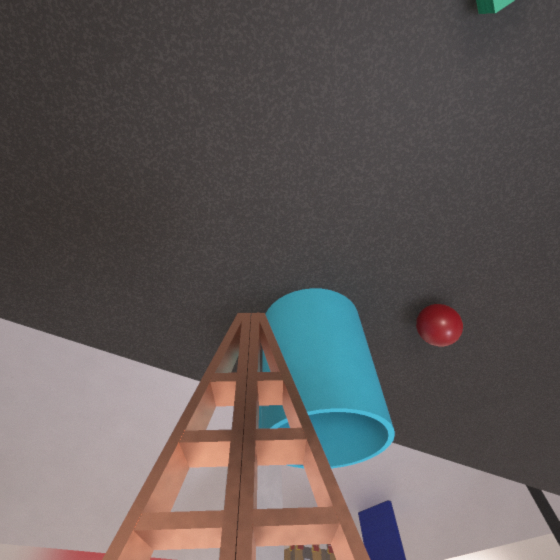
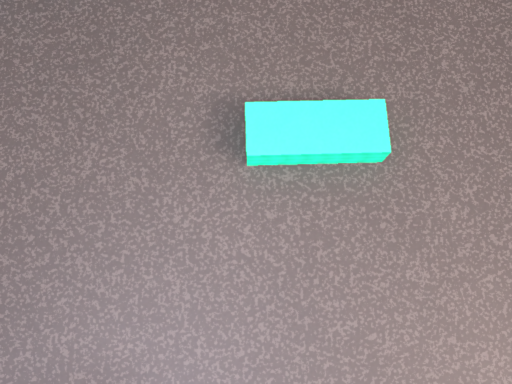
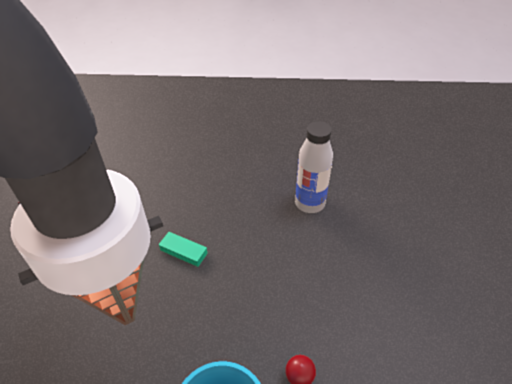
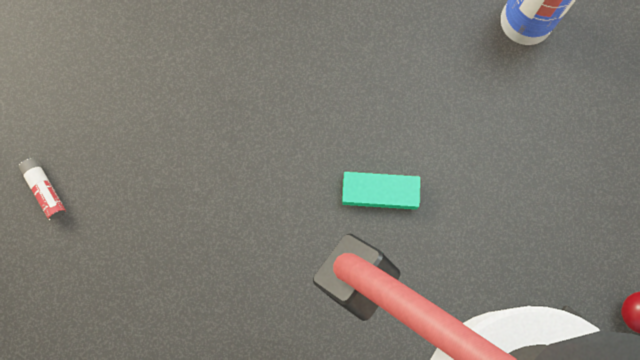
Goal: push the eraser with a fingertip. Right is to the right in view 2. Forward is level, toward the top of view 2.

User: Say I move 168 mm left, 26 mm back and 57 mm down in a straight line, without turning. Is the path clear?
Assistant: No
